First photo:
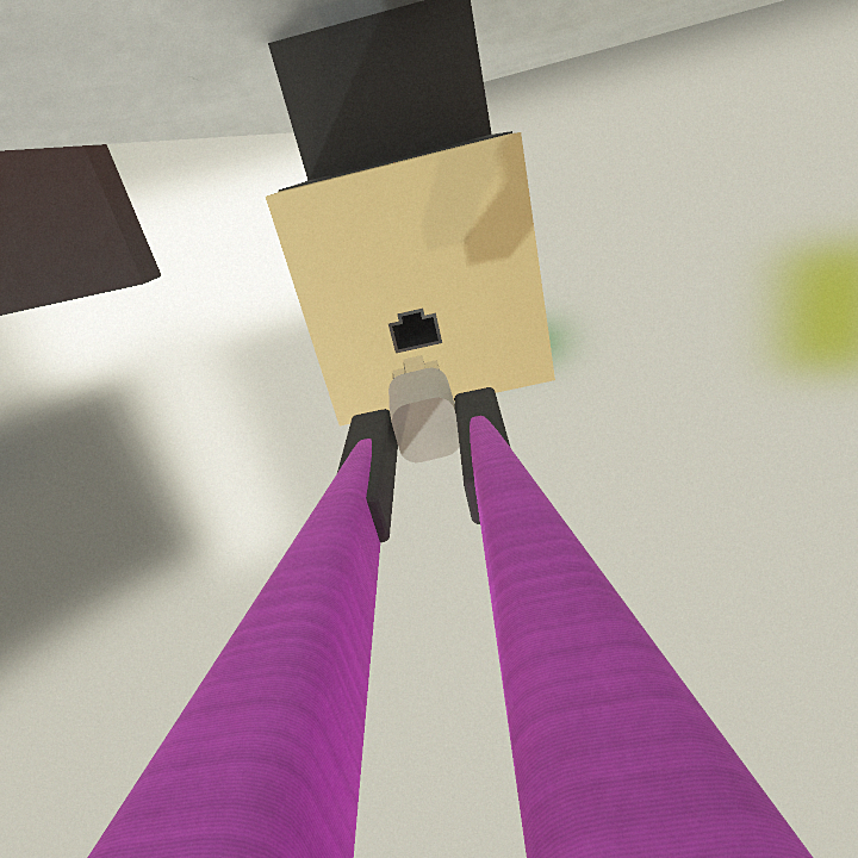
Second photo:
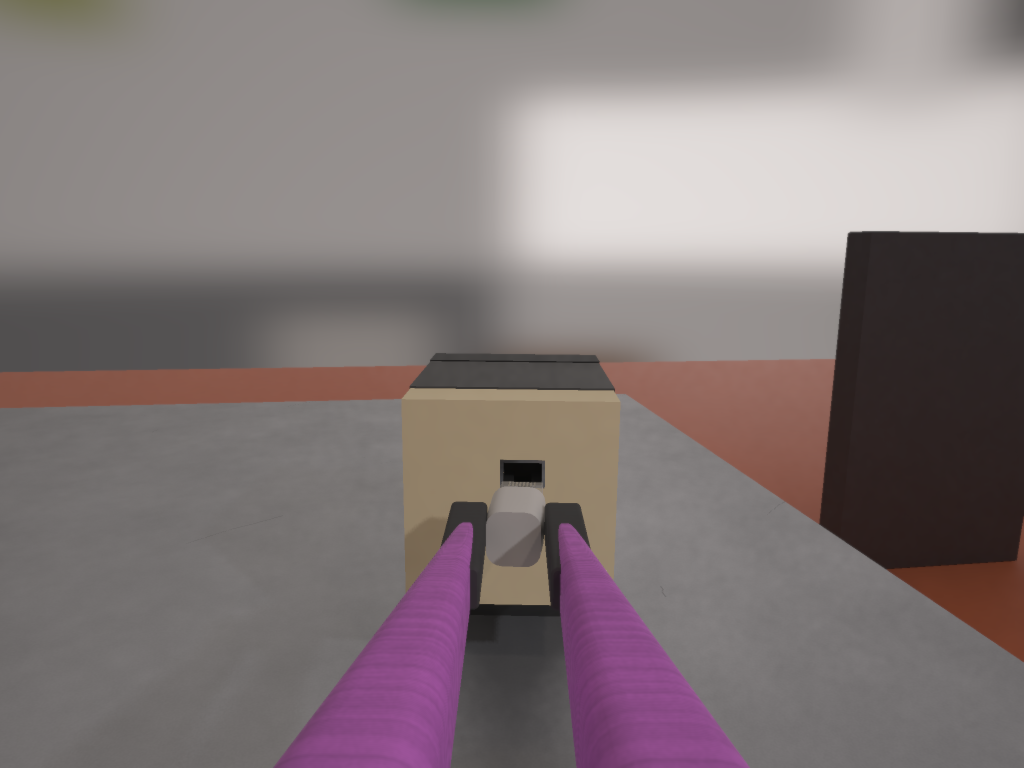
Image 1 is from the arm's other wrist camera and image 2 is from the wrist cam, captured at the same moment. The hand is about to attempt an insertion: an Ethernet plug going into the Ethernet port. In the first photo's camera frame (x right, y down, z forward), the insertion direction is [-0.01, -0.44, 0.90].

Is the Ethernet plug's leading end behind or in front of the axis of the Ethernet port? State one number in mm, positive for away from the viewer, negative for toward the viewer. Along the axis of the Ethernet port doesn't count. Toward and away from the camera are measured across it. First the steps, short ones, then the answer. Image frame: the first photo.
The first photo: leading end at [417, 376], Ethernet port at [415, 333]
The second photo: leading end at [522, 492], Ethernet port at [522, 474]
Let g be the gap along the axis, d the offset away from the first photo's camera, and s the offset to the right in the first photo
s ≈ 0.7 mm
In the first photo it looks 10.9 mm out along the axis: 0.28 g + 0.96 d - 0.01 s = 10.9
In the second photo it looks 5.3 mm out along the axis: 0.31 g - 0.92 d - 0.22 s = 5.3
Solving: g = 27.5 mm, d = 3.3 mm
Answer: 3.3
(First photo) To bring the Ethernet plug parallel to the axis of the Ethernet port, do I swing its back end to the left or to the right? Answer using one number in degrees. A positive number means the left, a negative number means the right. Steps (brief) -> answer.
Leading end at [417, 376]
30 mm back along its center line: [426, 425]
If it were straight, that would be at [417, 427]
The difference has a component of 8.5 px to the right
At about 4.77 px/mm, that's 8.5 / 4.77 = 1.8 mm
Its back end leans asin(1.8 / 30) = 3° that way, so its leading end points to the left
Answer: 3
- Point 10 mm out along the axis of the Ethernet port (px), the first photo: [415, 343]
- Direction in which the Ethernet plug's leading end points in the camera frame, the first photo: [-0.07, -0.43, 0.90]
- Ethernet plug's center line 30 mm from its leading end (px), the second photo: [514, 535]
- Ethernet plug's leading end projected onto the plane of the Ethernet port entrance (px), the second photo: [523, 463]
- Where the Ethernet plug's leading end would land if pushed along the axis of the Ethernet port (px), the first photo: [417, 344]
